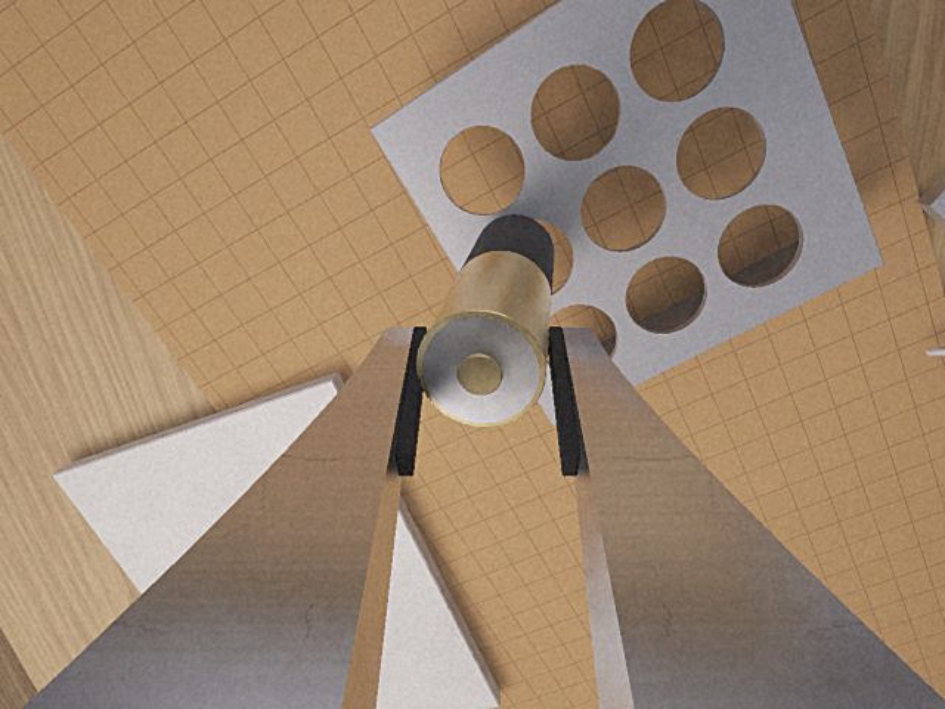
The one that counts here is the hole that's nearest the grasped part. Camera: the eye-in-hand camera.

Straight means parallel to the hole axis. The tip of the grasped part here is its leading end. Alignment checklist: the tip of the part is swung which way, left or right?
right

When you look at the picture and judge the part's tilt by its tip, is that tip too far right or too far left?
The tip is too far right.

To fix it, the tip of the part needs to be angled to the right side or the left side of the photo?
It needs to be angled to the left side.

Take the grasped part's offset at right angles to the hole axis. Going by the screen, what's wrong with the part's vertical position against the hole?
It's high

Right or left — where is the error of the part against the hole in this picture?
Left

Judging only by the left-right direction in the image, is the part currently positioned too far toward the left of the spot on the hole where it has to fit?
Yes

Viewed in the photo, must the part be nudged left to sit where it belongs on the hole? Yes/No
No

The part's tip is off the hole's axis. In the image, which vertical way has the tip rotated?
Up
